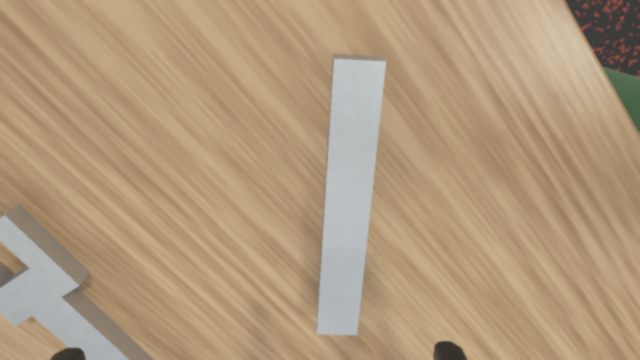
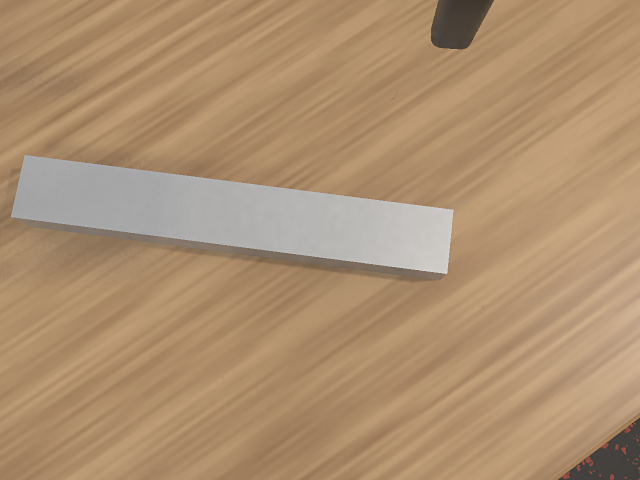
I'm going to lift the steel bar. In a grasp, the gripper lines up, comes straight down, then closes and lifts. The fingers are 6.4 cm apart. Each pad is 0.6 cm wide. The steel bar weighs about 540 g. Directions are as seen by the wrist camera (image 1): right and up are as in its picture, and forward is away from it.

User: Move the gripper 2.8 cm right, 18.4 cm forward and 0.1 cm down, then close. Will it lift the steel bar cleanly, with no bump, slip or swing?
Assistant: Yes

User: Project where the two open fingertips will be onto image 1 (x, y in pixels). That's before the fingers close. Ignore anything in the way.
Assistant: [294, 237] and [404, 235]
